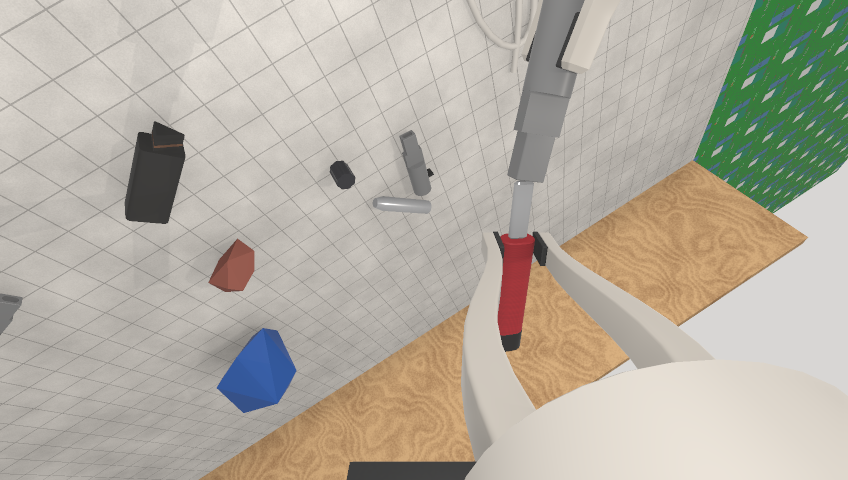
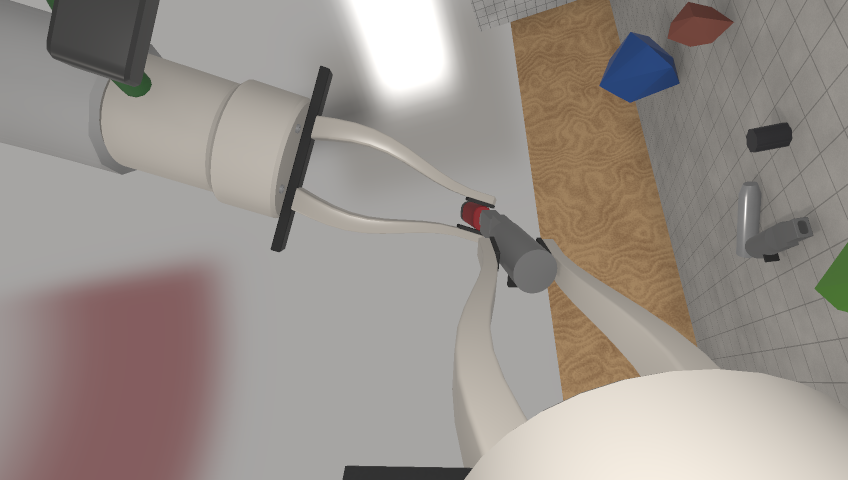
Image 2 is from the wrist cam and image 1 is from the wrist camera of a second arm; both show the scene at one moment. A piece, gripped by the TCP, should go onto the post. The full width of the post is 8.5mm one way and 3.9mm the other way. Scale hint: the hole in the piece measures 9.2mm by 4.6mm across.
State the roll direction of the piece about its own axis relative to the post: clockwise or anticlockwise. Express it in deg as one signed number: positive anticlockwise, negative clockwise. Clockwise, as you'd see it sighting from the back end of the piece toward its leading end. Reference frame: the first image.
4
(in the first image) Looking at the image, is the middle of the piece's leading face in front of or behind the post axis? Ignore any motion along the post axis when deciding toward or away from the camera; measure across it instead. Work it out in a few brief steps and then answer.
The first image: leading end at (525, 179), post at (524, 181)
The second image: leading end at (487, 221), post at (490, 222)
Let g be the gap along the axis, d the offset away from the first image's camera, and s the offset to the right in the first image
s ≈ 0.1 mm
In the first image it looks 0.7 mm out along the axis: 0.95 g + 0.3 d = 0.7
In the second image it looks -1.9 mm out along the axis: 0.22 g + 0.97 d - 0.1 s = -1.9
Solving: g = 1.5 mm, d = -2.3 mm
=> In front
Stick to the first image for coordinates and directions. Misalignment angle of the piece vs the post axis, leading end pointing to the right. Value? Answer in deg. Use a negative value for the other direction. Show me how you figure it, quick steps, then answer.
Leading end at (525, 179)
50 mm back along its center line: (558, 46)
If it were straight, that would be at (542, 43)
The difference has a component of 16.9 px to the right
At about 2.88 px/mm, that's 16.9 / 2.88 = 5.9 mm
Its back end leans asin(5.9 / 50) = 7° that way, so its leading end points to the left
=> -7
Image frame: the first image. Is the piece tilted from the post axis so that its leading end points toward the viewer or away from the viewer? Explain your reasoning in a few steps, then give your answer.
If it were straight, the piece would be seen about 73° from end-on
It's seen about 82° from end-on
Its back end leans 82 - 73 = 9° away from the viewer, so its leading end points toward the viewer
=> Toward
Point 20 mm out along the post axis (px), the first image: (530, 132)
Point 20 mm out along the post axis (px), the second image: (498, 226)
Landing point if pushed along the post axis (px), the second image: (487, 220)
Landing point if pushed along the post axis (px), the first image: (524, 182)
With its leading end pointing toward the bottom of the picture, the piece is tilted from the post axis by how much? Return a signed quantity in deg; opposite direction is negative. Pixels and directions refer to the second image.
-11
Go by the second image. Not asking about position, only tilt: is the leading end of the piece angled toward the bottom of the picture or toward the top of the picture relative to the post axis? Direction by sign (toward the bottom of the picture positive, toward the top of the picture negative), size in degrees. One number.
-11
